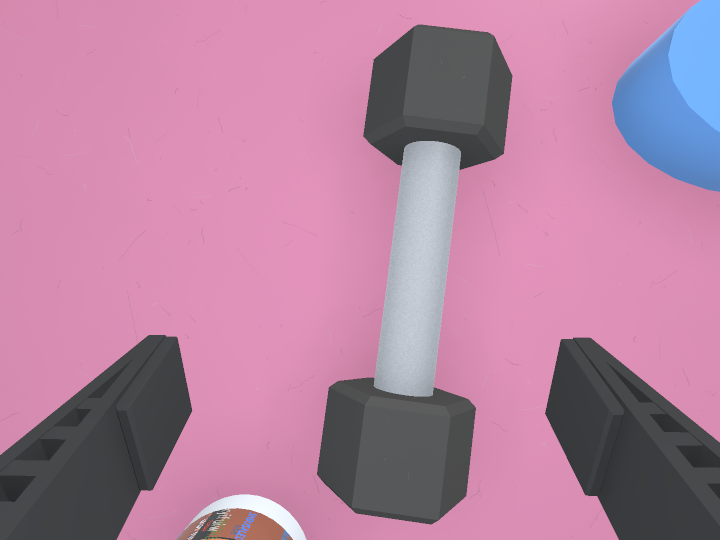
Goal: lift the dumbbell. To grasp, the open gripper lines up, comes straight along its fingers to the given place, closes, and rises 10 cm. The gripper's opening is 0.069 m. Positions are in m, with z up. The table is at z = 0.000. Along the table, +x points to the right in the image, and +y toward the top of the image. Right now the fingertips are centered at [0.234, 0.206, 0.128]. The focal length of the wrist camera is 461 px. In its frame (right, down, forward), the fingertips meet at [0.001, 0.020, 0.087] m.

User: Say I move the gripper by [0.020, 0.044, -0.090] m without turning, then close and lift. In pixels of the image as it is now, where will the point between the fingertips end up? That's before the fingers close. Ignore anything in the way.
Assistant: [419, 228]

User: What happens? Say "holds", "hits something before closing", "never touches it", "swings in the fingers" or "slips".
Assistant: slips

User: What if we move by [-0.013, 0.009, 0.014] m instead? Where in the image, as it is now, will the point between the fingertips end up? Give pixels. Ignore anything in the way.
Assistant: [283, 330]

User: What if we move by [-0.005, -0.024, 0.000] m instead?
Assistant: [341, 508]
